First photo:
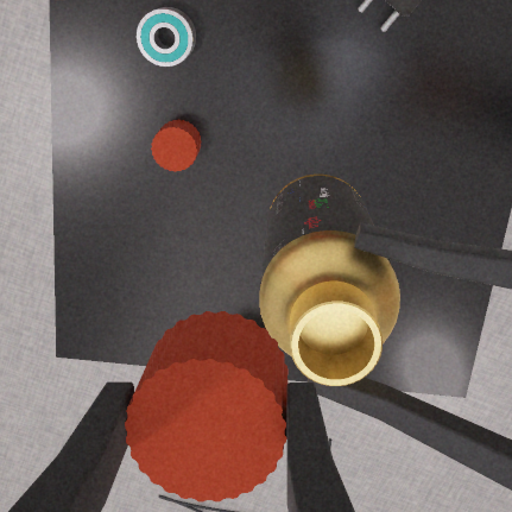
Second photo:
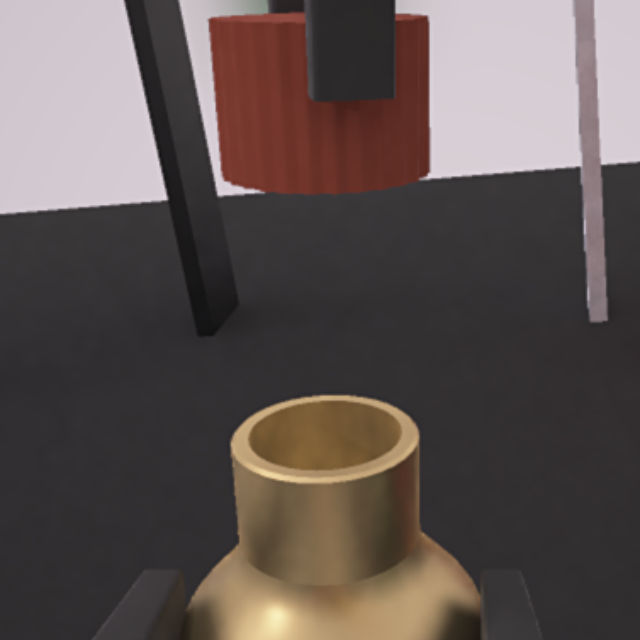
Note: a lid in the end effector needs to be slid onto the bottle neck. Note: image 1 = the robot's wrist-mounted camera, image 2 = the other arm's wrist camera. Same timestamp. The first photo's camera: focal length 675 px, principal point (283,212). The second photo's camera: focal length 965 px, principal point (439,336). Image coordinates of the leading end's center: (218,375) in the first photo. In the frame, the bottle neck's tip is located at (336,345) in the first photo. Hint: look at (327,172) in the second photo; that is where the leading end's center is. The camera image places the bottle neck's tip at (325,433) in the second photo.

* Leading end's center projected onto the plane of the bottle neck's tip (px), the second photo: (334,350)
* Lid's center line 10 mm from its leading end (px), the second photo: (323,103)

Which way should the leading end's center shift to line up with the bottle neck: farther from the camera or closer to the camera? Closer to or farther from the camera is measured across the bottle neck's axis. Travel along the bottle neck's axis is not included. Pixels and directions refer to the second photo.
Closer

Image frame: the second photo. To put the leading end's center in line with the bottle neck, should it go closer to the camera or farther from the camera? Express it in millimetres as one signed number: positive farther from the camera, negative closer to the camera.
-28.6
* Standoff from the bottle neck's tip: 28.6 mm
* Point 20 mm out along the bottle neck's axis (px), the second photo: (318,288)
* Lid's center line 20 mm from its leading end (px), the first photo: (206,427)
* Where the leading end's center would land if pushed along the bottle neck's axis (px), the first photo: (229,321)
